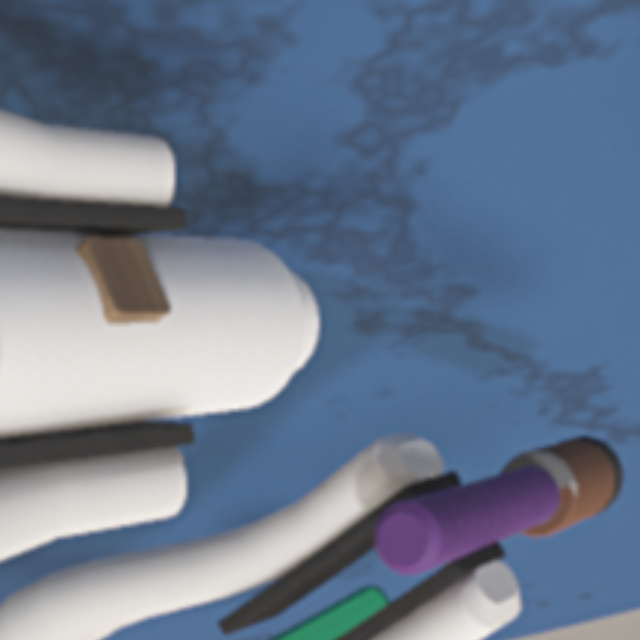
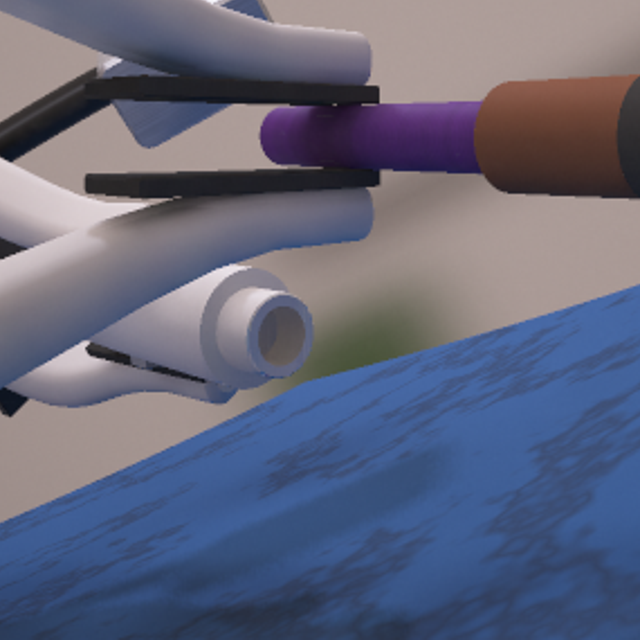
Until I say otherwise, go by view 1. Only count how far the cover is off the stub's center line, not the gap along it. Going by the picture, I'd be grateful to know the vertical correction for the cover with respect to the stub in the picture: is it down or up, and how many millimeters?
Down, 28.6 mm
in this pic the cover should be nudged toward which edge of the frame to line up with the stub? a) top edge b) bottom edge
b
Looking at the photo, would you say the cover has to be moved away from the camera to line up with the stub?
No
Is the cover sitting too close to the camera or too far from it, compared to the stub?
Too far
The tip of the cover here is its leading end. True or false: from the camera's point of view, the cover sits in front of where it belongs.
False
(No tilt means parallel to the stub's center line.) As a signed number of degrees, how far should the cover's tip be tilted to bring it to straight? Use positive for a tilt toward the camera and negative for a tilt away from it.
-4.3°
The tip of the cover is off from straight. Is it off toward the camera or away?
toward
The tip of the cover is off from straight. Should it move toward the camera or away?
away
